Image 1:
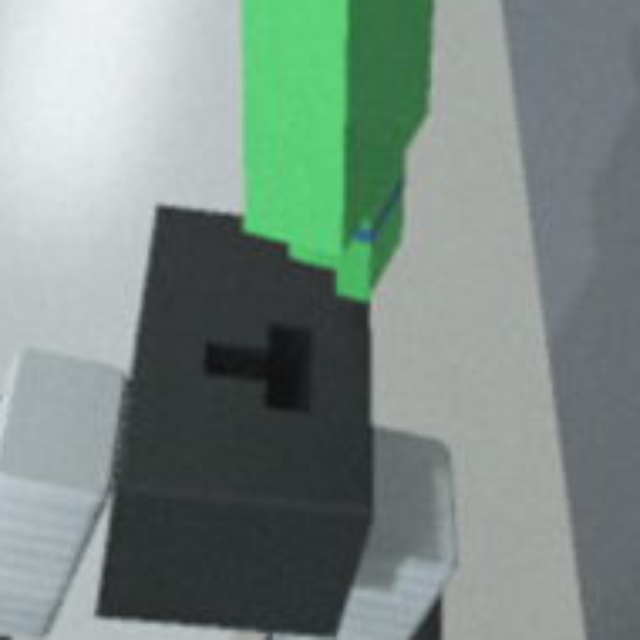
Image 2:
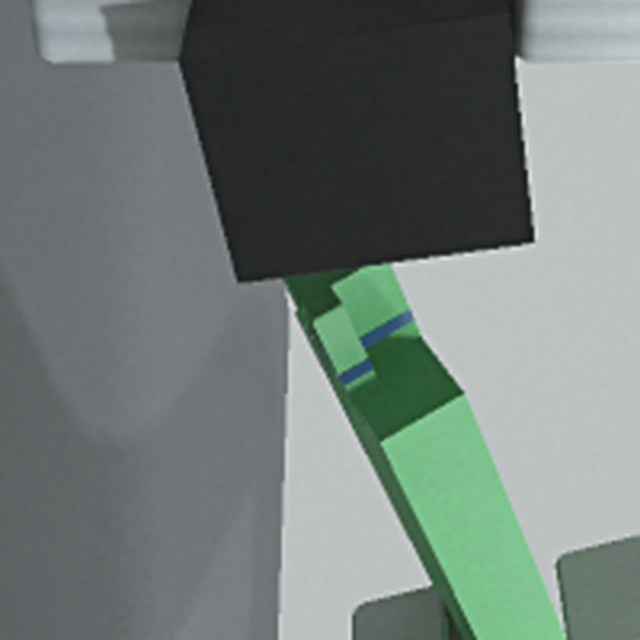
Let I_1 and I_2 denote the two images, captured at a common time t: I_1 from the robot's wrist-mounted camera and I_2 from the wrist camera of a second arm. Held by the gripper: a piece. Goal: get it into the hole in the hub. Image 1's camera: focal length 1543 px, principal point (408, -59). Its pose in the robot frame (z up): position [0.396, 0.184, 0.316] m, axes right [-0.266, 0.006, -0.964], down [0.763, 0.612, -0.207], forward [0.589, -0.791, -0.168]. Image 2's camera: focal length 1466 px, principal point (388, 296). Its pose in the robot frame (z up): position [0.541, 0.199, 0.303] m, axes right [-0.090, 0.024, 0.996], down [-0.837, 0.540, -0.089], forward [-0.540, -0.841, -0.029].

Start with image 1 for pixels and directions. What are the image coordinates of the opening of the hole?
(258, 363)

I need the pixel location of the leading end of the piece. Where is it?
(340, 260)

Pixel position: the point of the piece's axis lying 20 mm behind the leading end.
(344, 36)

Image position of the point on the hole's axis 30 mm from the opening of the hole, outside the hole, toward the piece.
(326, 66)

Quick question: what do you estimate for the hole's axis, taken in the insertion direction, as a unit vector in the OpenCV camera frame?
[-0.20, 0.81, 0.55]

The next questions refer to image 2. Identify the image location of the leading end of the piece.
(338, 271)

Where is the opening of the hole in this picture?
(379, 165)

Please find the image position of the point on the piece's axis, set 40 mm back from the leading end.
(482, 582)

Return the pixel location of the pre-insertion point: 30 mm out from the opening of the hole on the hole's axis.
(436, 479)

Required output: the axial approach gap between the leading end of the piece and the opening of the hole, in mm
10.0 mm

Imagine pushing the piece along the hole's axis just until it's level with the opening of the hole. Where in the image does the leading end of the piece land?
(313, 157)

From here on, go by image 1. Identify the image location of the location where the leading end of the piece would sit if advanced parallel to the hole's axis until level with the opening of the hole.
(317, 348)

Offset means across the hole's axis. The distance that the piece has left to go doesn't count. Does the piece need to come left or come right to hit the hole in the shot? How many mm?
Left, 4.2 mm

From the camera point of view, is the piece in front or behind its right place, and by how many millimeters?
Behind, 2.9 mm

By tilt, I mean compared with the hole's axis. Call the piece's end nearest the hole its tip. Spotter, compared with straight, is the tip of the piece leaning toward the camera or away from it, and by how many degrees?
Toward the camera, 3.8°

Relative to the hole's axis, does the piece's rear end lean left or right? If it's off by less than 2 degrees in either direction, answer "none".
left

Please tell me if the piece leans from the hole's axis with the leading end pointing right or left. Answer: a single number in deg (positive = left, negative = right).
-10.2

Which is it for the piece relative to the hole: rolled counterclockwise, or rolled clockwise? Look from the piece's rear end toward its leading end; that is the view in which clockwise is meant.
clockwise
